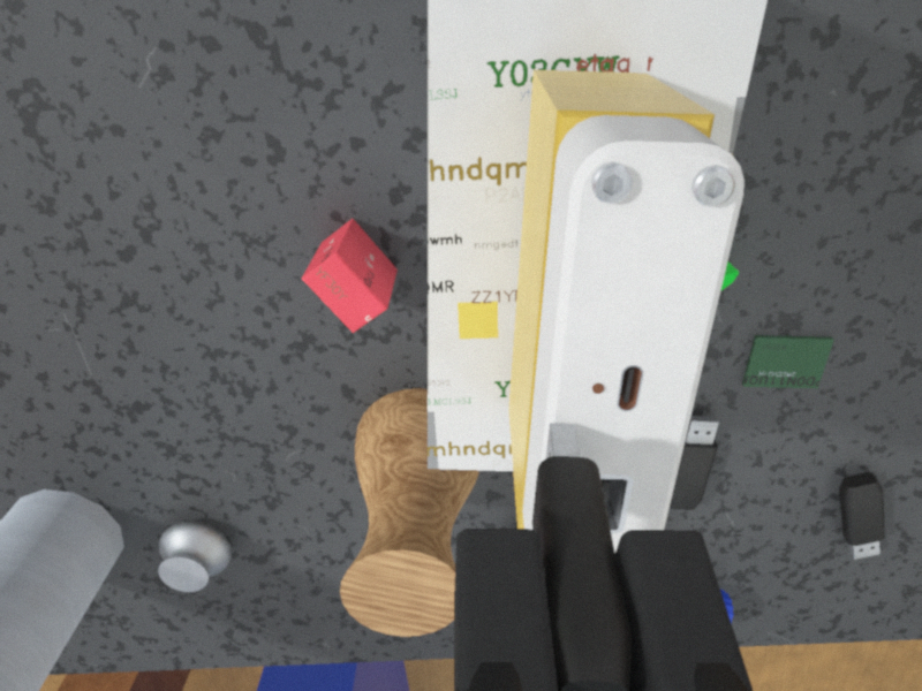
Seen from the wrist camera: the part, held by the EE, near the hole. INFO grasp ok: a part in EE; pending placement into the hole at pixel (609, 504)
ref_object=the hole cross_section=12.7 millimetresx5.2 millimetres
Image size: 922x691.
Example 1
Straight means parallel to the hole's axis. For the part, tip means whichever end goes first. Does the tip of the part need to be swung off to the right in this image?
No.

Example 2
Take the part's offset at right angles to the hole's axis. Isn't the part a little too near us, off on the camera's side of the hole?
Yes

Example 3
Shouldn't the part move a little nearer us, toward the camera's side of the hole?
No

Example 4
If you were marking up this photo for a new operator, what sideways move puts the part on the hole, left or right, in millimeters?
Right, 7 mm
